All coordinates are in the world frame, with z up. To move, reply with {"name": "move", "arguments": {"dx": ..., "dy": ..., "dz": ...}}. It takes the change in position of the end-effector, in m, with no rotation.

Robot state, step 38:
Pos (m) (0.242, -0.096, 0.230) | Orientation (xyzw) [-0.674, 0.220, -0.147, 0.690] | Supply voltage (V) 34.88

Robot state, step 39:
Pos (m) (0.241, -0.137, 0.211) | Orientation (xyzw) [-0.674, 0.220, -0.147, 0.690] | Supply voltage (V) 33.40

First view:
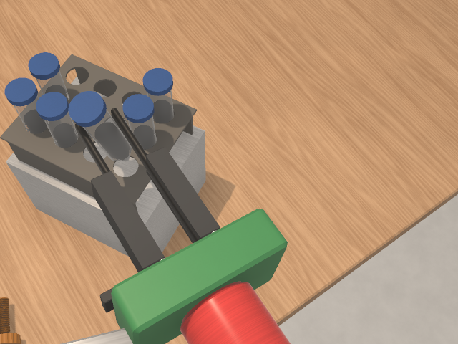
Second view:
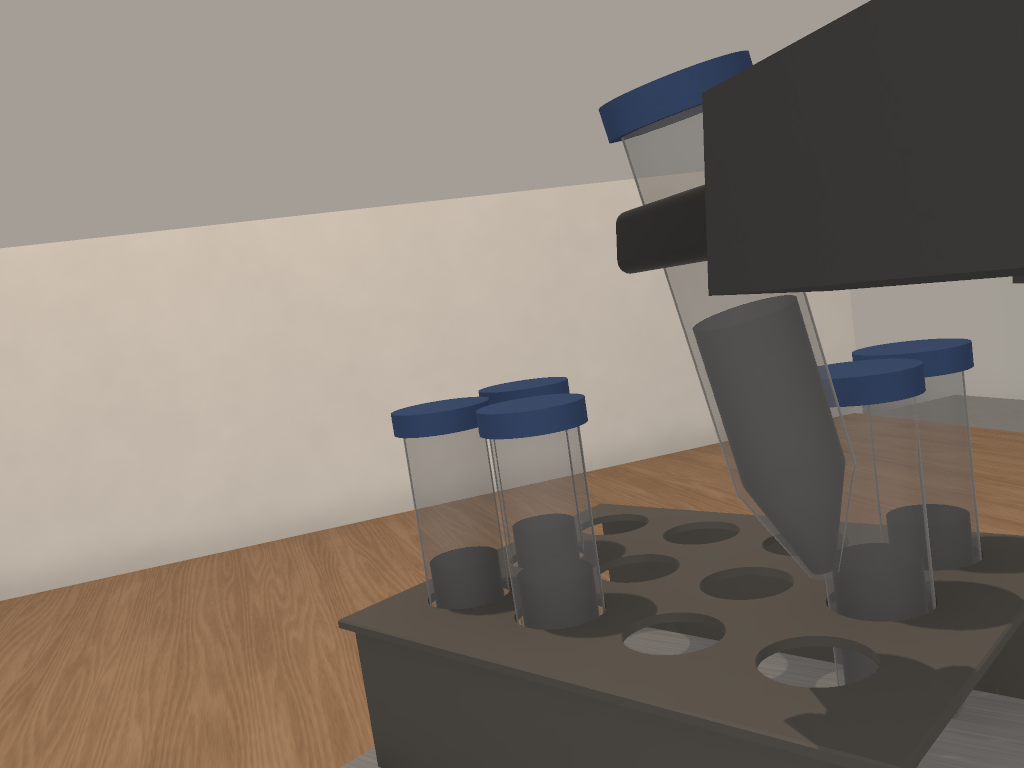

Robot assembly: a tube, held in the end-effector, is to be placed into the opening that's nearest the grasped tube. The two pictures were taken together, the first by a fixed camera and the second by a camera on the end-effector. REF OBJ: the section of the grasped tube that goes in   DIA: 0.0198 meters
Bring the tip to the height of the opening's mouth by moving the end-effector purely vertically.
{"name": "move", "arguments": {"dx": 0.000, "dy": 0.000, "dz": -0.017}}
